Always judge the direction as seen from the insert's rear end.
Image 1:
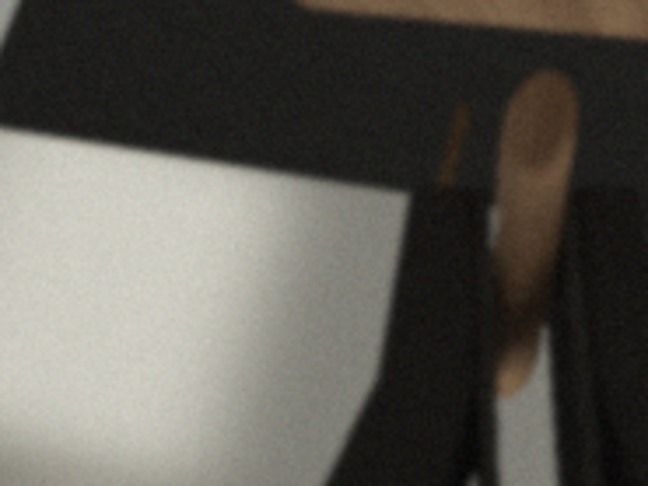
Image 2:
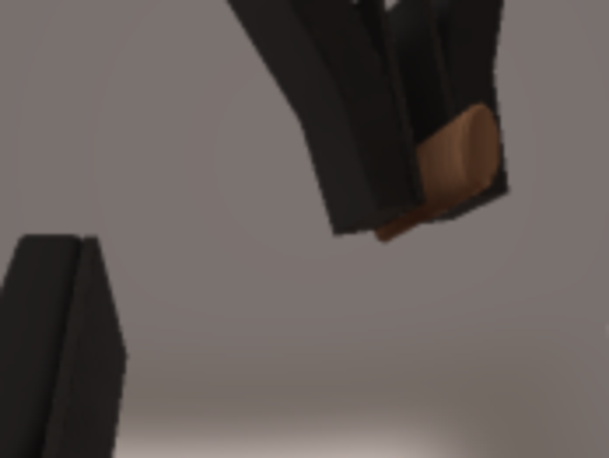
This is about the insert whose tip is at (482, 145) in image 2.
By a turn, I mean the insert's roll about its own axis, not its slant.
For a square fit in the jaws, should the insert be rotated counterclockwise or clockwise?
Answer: Clockwise
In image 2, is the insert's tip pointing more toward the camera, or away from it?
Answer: Toward
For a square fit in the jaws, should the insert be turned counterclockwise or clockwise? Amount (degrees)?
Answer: 15° clockwise
